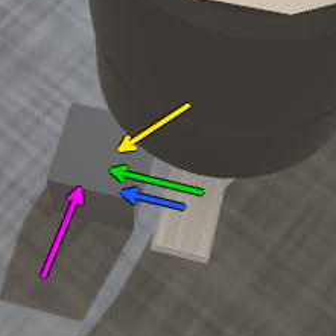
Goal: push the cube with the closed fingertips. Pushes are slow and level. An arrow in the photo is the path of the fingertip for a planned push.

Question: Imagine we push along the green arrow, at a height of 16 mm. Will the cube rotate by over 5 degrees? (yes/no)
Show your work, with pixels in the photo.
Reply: The push goes from [201, 192] to [112, 170].
In the photo, it goes mostly left.
The center of mass is at [103, 168].
The push's line passes through the center of mass.
Pushing left, through the center of mass, slides it with almost no turn.
Answer: no
